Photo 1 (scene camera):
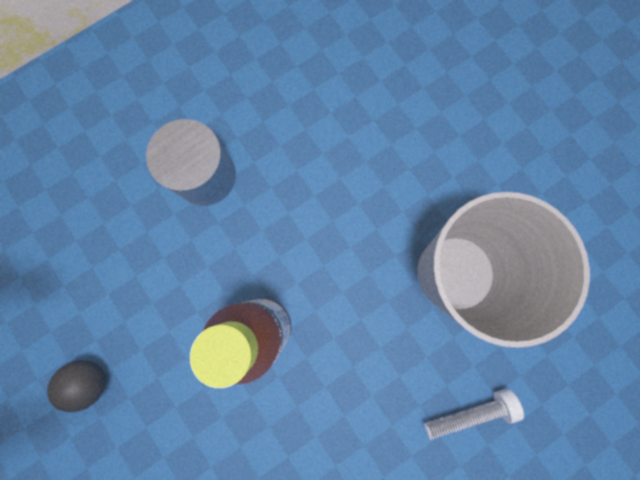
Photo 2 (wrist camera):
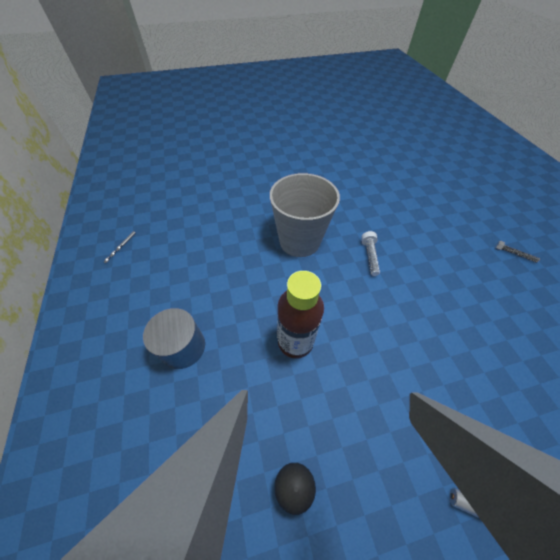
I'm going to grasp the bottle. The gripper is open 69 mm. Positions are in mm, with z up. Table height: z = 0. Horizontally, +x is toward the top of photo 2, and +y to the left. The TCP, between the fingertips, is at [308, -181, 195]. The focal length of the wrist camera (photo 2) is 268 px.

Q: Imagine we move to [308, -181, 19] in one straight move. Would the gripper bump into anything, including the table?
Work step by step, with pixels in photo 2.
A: Path of the gripper's tip: [328, 404] to [300, 434]
Height above the table: 195 mm to 19 mm
Nothing is in the way.
Answer: No
